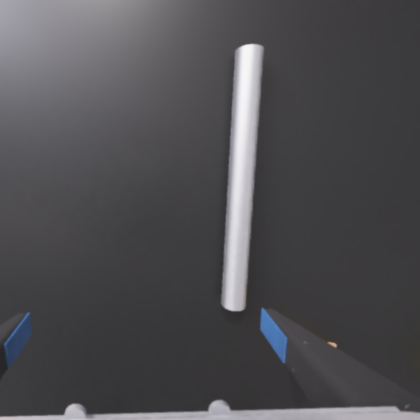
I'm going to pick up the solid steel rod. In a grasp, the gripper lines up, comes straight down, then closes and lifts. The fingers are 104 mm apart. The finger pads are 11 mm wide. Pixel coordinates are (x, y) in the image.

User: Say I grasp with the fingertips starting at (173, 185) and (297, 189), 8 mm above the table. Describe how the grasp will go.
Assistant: It's held firmly, and lifts cleanly.
